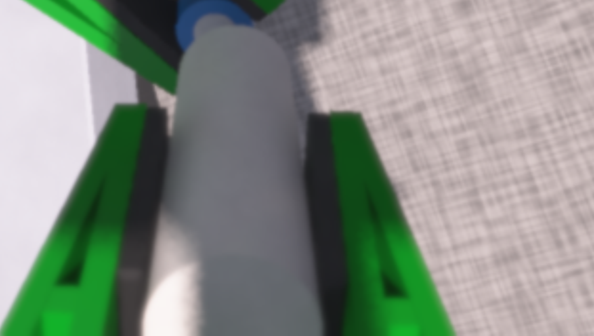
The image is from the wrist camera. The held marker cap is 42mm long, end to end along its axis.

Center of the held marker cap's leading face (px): (234, 75)
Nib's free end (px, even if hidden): (212, 69)
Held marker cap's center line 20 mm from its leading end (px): (234, 167)
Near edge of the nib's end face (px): (212, 57)
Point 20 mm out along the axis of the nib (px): (202, 181)
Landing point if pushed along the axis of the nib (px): (235, 70)
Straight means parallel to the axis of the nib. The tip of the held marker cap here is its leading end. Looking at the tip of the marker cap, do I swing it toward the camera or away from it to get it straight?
Toward
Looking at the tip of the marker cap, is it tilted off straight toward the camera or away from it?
Away
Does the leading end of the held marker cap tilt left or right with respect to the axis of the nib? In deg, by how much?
1° left
